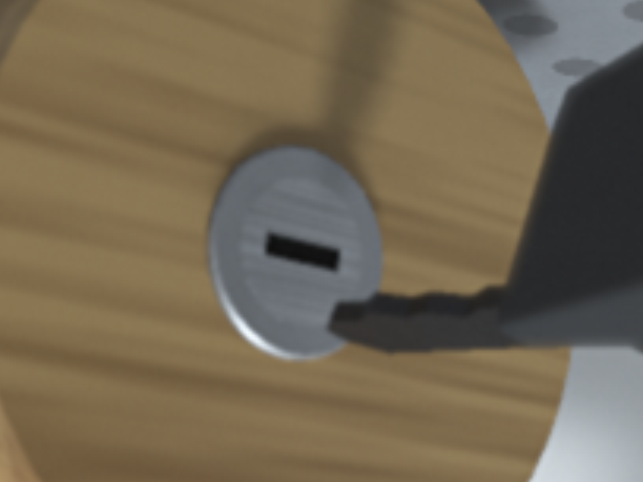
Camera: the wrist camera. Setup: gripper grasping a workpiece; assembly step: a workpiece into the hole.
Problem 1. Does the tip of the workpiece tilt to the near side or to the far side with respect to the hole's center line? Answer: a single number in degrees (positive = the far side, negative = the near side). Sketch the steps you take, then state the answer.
Tip at (339, 326)
10 mm back along its center line: (408, 321)
If it were straight, that would be at (408, 320)
The difference has a component of 0.1 px to the near side
At about 8.45 px/mm, that's 0.1 / 8.45 = 0.0 mm
Its back end leans asin(0.0 / 10) = 0° that way
So: 0
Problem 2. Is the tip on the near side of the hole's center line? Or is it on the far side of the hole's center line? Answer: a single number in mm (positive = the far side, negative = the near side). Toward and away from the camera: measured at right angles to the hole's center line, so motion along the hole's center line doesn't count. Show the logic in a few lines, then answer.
Tip at (339, 326), hole at (303, 252)
Gap along the axis ≈ 6.1 mm
Pushed straight in, it lands at (300, 329)
Its miss has a component of 11.5 px to the near side
Scale that way ≈ 8.13 px/mm
Offset = 11.5 / 8.13 = 1.4 mm
So: -1.4
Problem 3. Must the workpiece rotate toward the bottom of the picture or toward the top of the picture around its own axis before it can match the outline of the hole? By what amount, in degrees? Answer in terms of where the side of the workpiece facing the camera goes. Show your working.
Across its tip, its midline runs from (335, 336) to (342, 316)
Matched to the hole, that would run from (337, 336) to (340, 315)
So it's rolled about 15° toward the top of the picture
So: 15° down
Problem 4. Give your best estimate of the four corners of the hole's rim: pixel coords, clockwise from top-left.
(266, 230), (340, 249), (338, 273), (263, 255)
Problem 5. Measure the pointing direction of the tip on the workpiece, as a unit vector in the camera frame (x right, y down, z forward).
[-0.64, 0.00, 0.77]
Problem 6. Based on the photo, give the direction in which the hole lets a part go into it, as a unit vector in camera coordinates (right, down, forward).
[-0.64, 0.01, 0.77]
